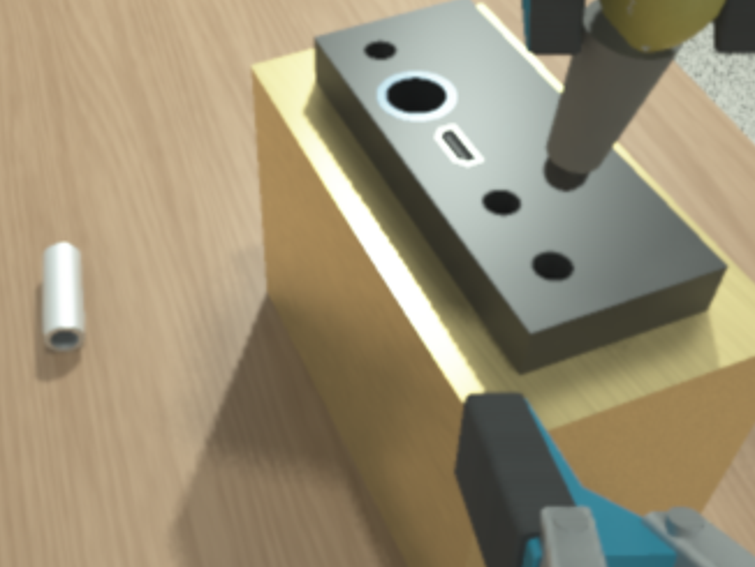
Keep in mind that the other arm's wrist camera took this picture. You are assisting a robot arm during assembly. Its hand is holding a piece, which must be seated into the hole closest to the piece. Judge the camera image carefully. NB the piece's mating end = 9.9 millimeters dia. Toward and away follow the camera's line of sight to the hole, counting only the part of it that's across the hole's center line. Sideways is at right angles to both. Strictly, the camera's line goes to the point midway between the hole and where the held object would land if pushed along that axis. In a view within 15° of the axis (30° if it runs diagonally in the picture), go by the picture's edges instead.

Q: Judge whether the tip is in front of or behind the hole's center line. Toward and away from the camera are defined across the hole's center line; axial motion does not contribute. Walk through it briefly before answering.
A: Tip at x=562, y=178, hole at x=552, y=266
Gap along the axis ≈ 25.2 mm
Pushed straight in, it lands at x=543, y=255
Its miss has a component of 8.3 px away from the viewer
Scale that way ≈ 2.92 px/mm
Offset = 8.3 / 2.92 = 2.8 mm
Answer: behind
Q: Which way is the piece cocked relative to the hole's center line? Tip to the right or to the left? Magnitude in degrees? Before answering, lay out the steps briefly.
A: Tip at x=562, y=178
30 mm back along its center line: x=611, y=74
If it were straight, that would be at x=589, y=67
The difference has a component of 23.0 px to the right
At about 5.17 px/mm, that's 23.0 / 5.17 = 4.4 mm
Its rear end leans asin(4.4 / 30) = 8° that way, so its tip points to the left
Answer: left, 8 deg
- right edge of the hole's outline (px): x=573, y=270
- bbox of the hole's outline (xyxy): [531, 251, 574, 281]
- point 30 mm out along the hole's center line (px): x=576, y=172
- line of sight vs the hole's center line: 45 deg
